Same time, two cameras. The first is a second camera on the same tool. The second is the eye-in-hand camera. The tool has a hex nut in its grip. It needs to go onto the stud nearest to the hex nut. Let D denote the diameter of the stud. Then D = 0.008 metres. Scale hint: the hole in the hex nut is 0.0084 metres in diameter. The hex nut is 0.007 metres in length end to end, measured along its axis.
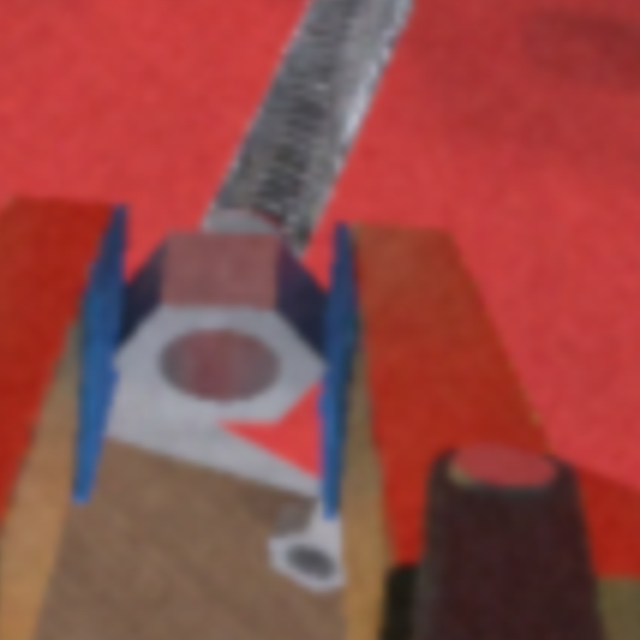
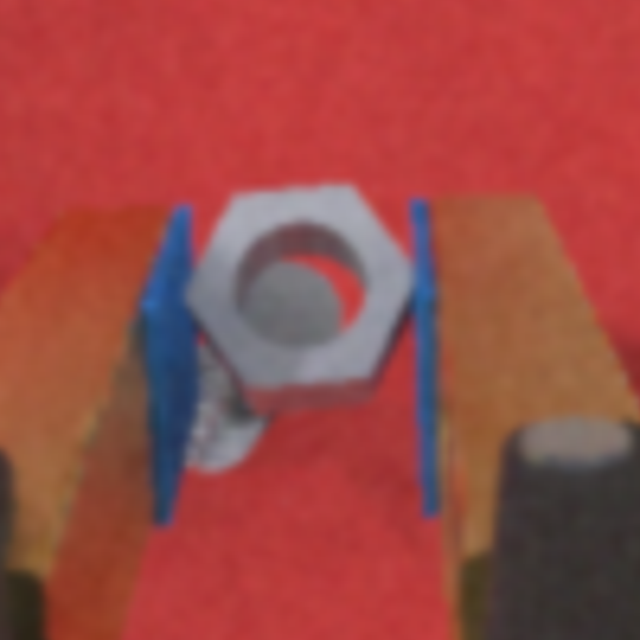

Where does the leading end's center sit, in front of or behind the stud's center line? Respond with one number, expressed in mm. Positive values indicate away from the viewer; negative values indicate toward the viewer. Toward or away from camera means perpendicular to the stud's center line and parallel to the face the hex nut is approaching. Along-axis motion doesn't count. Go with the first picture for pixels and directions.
-1.8
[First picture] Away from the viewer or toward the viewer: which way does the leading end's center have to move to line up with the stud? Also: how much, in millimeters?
away, 1.8 mm
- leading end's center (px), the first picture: (226,288)
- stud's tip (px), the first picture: (248,250)
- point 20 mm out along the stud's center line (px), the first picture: (148,467)
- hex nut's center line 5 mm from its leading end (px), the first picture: (221,345)
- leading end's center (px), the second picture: (305,316)
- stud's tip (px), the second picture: (290,313)
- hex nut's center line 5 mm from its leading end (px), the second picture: (302,293)
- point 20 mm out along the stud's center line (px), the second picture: (362,216)
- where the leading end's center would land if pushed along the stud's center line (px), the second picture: (288,339)
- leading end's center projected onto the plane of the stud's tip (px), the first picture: (251,234)
